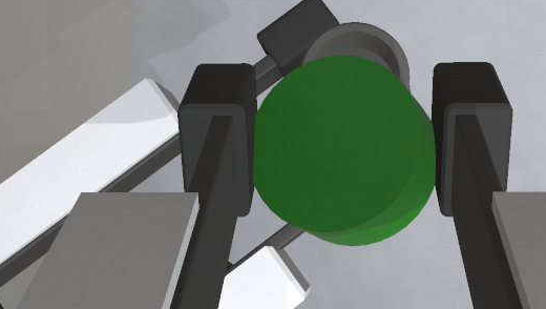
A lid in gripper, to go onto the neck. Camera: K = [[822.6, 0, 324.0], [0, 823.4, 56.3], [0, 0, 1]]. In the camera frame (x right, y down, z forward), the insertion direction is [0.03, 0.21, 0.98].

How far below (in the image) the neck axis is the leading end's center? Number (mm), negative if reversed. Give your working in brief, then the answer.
Leading end at (357,161), neck at (354,74)
Gap along the axis ≈ 22.1 mm
Pushed straight on, it lands at (355,170)
Its miss has a component of 95.9 px down in the image
Scale that way ≈ 5.25 px/mm
Offset = 95.9 / 5.25 = 18.3 mm
Answer: 18.3
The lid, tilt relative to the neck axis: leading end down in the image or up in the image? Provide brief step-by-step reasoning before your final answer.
Leading end at (357,161)
10 mm back along its center line: (336,144)
If it were straight, that would be at (357,155)
The difference has a component of 11.6 px up in the image
At about 6.69 px/mm, that's 11.6 / 6.69 = 1.7 mm
Its rear end leans asin(1.7 / 10) = 10° that way, so its leading end points down in the image
Answer: down
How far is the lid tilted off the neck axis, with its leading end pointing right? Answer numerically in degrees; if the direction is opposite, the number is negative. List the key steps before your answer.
Leading end at (357,161)
10 mm back along its center line: (336,144)
If it were straight, that would be at (357,155)
The difference has a component of 21.5 px left
At about 6.67 px/mm, that's 21.5 / 6.67 = 3.2 mm
Its rear end leans asin(3.2 / 10) = 19° that way, so its leading end points right
Answer: 19
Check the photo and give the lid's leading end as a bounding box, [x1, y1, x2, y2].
[280, 82, 439, 246]
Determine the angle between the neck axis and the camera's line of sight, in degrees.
11
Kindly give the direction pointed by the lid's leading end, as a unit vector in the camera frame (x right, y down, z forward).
[0.35, 0.36, 0.87]
